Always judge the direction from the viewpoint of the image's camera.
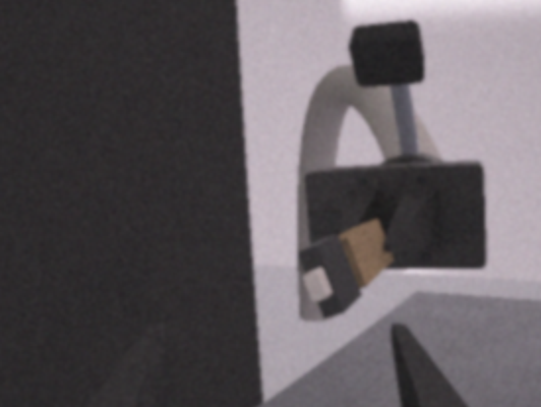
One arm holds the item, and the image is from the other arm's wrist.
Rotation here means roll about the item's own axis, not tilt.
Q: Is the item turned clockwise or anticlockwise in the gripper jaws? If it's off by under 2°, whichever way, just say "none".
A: Anticlockwise

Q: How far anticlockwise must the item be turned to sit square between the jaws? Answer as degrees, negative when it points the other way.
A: -19

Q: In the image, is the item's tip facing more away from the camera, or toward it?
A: Toward
